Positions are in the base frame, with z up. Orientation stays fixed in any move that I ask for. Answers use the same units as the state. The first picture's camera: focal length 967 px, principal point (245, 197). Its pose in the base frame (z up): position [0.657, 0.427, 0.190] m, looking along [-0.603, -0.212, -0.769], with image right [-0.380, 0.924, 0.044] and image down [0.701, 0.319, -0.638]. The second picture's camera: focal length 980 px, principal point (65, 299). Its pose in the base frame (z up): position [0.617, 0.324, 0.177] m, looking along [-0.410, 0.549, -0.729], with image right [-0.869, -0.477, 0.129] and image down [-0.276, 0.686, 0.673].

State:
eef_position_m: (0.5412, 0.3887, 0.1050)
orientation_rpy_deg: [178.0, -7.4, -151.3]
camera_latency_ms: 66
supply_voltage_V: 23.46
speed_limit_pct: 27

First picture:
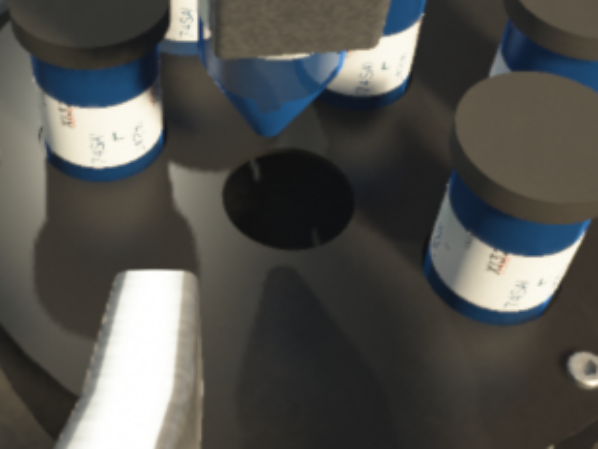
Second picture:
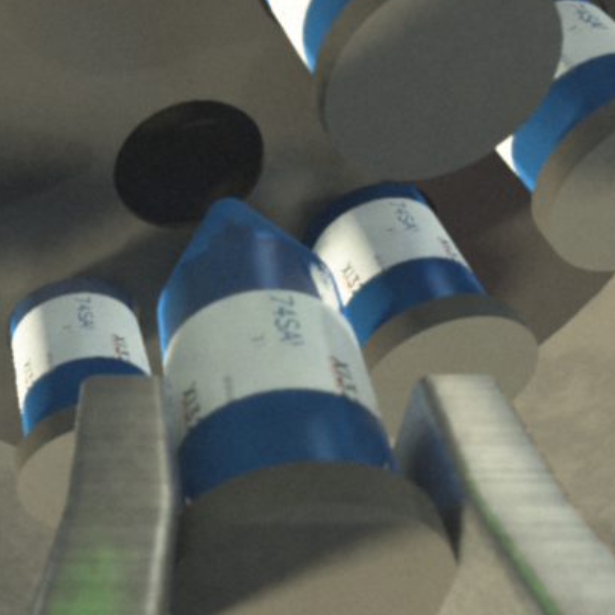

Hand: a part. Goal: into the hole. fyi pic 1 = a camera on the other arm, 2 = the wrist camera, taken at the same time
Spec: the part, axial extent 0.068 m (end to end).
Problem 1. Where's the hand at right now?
(0.5412, 0.3887, 0.1050)
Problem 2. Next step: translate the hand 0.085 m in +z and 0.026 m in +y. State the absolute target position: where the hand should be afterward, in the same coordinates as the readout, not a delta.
(0.5412, 0.4147, 0.1900)
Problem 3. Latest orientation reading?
[178.0, -7.4, -151.3]
